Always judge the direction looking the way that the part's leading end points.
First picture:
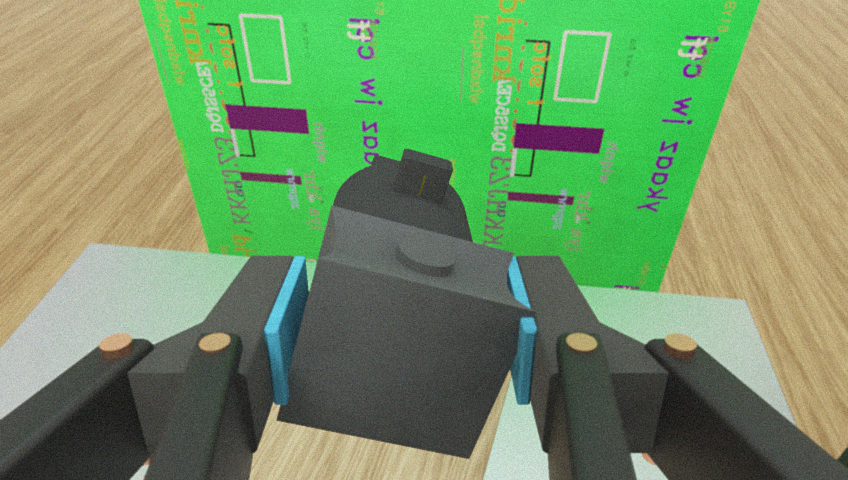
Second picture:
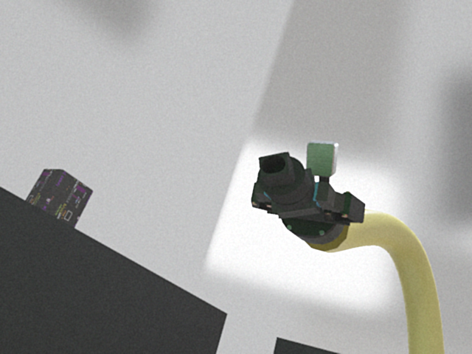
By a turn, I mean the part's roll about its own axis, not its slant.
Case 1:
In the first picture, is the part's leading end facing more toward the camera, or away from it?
away

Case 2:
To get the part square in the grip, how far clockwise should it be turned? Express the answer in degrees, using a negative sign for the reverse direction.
-17

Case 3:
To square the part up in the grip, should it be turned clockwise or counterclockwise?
counterclockwise
